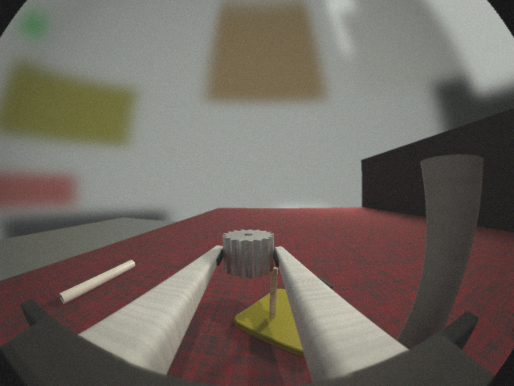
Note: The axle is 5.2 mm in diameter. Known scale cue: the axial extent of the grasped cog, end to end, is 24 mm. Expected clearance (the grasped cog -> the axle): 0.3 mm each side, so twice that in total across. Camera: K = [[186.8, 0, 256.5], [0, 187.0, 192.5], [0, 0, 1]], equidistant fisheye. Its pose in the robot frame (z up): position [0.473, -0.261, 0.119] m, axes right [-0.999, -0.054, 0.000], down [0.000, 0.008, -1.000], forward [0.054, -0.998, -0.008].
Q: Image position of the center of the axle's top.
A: [274, 267]
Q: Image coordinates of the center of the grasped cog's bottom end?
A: [249, 268]
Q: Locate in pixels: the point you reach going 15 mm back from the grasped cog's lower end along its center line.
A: [248, 247]
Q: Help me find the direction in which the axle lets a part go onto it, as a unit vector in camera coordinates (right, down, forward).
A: [0.00, 1.00, 0.01]
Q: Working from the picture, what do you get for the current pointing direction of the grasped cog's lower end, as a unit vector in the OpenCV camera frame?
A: [0.01, 1.00, 0.01]
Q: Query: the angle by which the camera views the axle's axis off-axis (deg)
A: 67
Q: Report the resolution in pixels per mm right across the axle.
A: 1.4
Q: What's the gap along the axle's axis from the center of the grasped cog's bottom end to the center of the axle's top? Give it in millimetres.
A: 2 mm
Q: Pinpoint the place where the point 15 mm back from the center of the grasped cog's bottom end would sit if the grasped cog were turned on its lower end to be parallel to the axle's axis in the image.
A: [248, 247]
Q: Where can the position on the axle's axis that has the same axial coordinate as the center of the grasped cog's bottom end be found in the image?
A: [274, 265]
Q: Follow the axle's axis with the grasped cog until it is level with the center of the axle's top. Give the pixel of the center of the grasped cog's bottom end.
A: [249, 270]
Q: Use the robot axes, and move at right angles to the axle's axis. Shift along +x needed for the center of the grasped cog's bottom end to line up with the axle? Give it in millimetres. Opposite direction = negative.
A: -17
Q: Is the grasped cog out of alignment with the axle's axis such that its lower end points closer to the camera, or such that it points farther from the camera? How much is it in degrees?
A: 0 degrees
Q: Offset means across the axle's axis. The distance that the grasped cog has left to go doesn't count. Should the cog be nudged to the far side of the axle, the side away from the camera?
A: Yes
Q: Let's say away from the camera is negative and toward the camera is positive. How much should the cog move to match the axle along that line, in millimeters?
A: -4 mm
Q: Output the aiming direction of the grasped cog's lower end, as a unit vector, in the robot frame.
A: [-0.01, 0.00, -1.00]
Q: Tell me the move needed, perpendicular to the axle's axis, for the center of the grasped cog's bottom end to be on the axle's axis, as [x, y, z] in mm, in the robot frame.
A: [-17.2, -4.4, 0.0]
